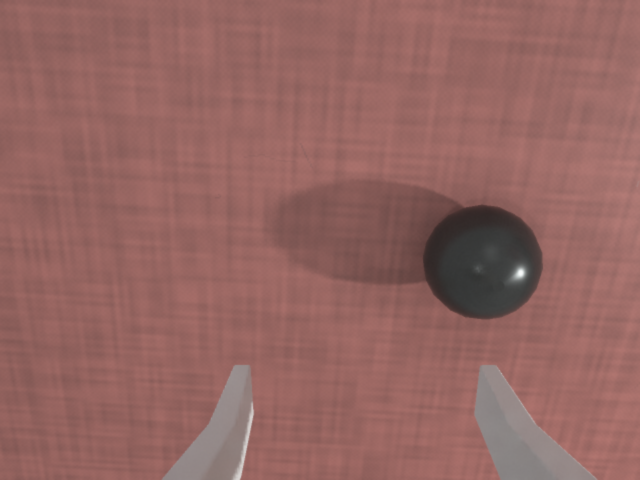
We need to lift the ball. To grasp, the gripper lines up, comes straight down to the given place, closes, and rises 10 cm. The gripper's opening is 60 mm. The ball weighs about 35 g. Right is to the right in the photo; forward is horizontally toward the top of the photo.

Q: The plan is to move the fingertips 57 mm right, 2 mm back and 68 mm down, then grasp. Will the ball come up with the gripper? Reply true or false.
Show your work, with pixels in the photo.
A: Open fingertips: (421, 287) and (576, 287)
Their height above the table: 44 mm
Way in: clear.
The fingers overlap it by 4 mm from their tips.
They meet a corner or a slope.
That's too steep for friction to hold.
Answer: false

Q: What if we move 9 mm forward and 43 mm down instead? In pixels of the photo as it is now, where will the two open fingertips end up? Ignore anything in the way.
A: (267, 289) and (445, 289)
